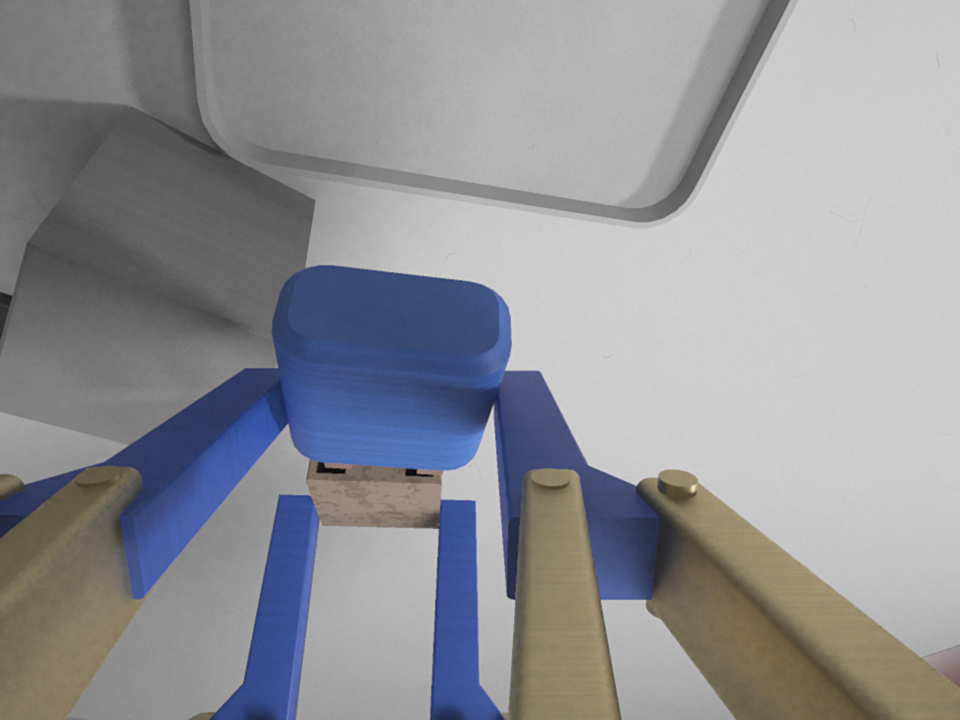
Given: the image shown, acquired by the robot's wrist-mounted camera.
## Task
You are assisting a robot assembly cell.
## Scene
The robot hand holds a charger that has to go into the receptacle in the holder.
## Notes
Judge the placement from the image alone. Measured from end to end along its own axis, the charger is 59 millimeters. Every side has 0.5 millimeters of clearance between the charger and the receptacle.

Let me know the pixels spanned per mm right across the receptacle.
4.0

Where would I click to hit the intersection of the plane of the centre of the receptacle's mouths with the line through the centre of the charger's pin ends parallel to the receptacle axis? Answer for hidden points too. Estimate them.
[386, 472]

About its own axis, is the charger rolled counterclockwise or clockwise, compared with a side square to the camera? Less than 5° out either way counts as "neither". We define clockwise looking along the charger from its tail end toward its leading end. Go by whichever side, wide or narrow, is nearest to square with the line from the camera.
neither

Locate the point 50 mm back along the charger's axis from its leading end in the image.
[395, 341]

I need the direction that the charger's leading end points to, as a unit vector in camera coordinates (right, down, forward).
[-0.18, 0.59, 0.79]

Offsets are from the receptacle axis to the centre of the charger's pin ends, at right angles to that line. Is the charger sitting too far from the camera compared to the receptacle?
No

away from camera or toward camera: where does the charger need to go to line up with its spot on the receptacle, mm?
away from camera, 2.1 mm

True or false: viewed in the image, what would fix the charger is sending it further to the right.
False

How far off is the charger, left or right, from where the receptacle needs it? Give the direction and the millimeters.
2.2 mm right

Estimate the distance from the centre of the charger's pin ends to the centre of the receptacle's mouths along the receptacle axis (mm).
4.5 mm

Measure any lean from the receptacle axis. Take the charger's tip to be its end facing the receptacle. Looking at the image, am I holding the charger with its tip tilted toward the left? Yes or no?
Yes

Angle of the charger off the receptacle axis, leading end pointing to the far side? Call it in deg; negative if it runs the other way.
0

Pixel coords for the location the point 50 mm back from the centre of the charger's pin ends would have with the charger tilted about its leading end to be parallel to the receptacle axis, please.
[372, 344]

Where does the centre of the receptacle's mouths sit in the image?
[376, 466]

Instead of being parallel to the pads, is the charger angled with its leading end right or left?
left

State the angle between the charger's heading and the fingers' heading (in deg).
52°

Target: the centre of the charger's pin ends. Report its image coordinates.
[385, 464]
